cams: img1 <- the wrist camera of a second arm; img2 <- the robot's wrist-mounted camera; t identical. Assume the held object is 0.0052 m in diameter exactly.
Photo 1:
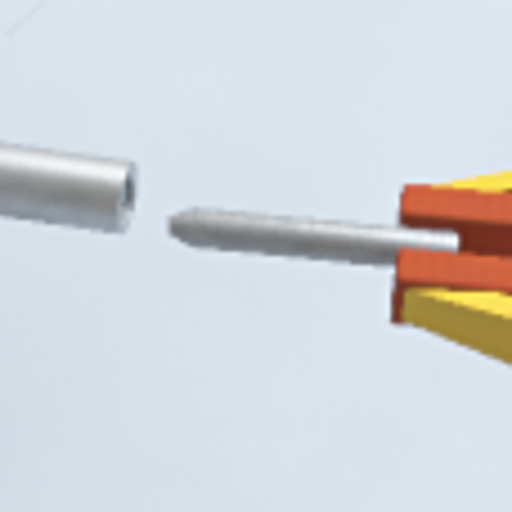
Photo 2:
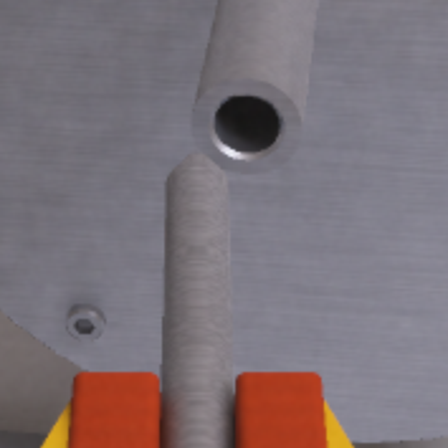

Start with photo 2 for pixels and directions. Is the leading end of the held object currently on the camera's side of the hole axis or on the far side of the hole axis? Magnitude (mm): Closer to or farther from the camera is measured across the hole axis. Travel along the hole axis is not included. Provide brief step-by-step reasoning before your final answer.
Photo 2: tip at (197, 163), hole at (246, 127)
Photo 1: tip at (168, 225), hole at (128, 198)
Let g be the gap along the axis, d the offset away from photo 2's camera, and s the offset to the right in photo 2
s ≈ -3.5 mm
In photo 2 it looks 3.7 mm out along the axis: 0.53 g + 0.85 d + 0.02 s = 3.7
In photo 1 it looks 5.6 mm out along the axis: 0.98 g + 0.13 d + 0.16 s = 5.6
Solving: g = 6.2 mm, d = 0.6 mm
=> far side, 0.6 mm
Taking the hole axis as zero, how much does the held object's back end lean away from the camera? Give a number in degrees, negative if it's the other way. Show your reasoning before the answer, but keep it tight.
If it were straight, the held object would be seen about 33° from end-on
It's seen about 36° from end-on
Its back end leans 36 - 33 = 3° away from the camera, so its tip points towards the camera
=> 3
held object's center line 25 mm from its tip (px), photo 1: (368, 244)
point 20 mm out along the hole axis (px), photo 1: (281, 220)
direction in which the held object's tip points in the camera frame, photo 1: [-0.98, -0.10, 0.17]
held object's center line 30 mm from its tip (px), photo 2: (197, 418)
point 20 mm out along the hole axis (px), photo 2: (222, 263)
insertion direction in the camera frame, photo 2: [0.11, -0.59, 0.80]
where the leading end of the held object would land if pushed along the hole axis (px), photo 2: (205, 125)
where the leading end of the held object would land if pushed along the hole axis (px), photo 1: (121, 217)
